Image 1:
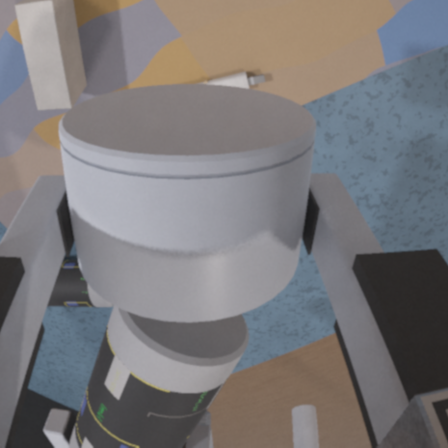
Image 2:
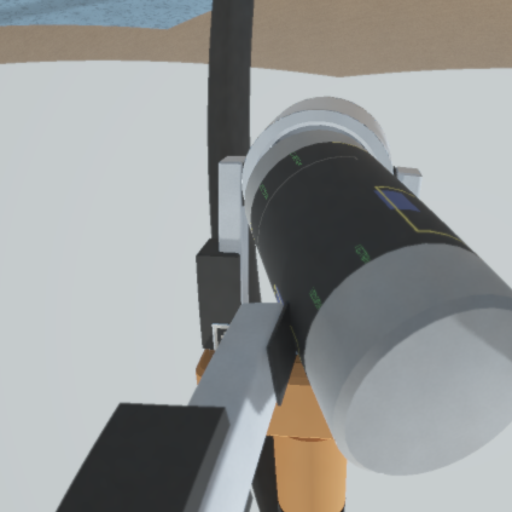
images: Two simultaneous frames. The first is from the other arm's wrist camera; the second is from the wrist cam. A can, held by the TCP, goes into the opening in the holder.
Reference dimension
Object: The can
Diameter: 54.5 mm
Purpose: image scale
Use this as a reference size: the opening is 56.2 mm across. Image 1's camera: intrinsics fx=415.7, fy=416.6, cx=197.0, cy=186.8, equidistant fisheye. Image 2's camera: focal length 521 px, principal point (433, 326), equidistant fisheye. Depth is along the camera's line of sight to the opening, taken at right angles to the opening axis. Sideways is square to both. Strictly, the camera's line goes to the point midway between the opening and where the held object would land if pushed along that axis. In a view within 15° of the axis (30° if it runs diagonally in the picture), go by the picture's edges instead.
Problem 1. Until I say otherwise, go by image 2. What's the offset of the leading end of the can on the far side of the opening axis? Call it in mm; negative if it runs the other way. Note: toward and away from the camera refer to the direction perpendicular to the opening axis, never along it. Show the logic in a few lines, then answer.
Image 2: leading end at (311, 194), opening at (316, 185)
Image 1: leading end at (186, 310), opening at (188, 245)
Let g be the gap along the axis, d the offset away from image 2's camera, and s the offset to the right in image 2
s ≈ -0.8 mm
In image 2 it looks 4.1 mm out along the axis: 0.31 g + 0.95 d + 0.01 s = 4.1
In image 1 it looks 25.2 mm out along the axis: 0.83 g + 0.55 d + 0.13 s = 25.2
Solving: g = 35.2 mm, d = -7.2 mm
Answer: -7.2
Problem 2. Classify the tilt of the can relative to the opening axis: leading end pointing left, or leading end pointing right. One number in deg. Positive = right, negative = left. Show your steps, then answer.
Leading end at (311, 194)
50 mm back along its center line: (352, 255)
If it were straight, that would be at (296, 245)
The difference has a component of 57.0 px right
At about 3.19 px/mm, that's 57.0 / 3.19 = 17.9 mm
Its back end leans asin(17.9 / 50) = 21° that way, so its leading end points left
Answer: -21
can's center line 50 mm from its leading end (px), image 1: (149, 388)
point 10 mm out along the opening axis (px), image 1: (188, 270)
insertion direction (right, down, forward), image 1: [0.00, -0.90, -0.44]
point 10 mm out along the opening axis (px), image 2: (314, 192)
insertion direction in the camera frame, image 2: [-0.11, -0.54, 0.84]
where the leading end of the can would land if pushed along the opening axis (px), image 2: (319, 170)
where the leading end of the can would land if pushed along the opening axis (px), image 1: (185, 234)
